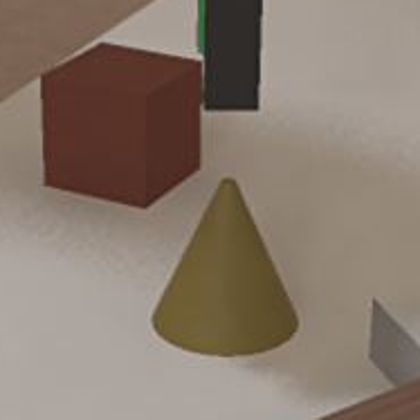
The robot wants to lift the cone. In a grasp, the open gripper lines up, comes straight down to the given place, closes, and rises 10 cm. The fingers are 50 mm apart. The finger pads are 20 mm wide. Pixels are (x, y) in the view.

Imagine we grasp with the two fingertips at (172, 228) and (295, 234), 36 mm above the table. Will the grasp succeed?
Yes
